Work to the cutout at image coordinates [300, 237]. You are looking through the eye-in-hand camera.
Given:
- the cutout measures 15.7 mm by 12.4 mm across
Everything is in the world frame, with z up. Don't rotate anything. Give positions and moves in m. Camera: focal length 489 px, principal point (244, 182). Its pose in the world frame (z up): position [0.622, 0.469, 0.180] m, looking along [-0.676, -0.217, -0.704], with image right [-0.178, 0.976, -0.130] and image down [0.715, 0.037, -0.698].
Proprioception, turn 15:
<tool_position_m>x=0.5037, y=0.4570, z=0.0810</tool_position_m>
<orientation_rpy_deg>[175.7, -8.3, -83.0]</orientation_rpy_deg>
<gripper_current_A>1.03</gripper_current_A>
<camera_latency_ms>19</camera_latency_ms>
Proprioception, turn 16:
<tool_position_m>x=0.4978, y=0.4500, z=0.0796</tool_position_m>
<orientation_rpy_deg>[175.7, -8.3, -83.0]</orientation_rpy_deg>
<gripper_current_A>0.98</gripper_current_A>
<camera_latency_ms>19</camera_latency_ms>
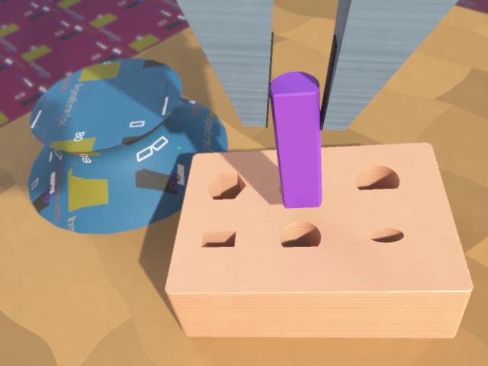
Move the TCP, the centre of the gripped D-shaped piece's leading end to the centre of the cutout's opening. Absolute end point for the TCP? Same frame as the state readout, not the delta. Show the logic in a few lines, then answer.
Now at x=0.4978, y=0.4500, z=0.0796
Move by x=0.0114, y=0.0000, z=-0.0083
x: 0.4978 + 0.0114 = 0.5092
y: 0.4500 + 0.0000 = 0.4500
z: 0.0796 - 0.0083 = 0.0713
Answer: x=0.5092, y=0.4500, z=0.0713
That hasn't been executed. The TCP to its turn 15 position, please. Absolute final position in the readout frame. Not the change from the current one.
x=0.5037, y=0.4570, z=0.0810
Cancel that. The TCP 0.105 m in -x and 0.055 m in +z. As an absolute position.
x=0.3928, y=0.4500, z=0.1346
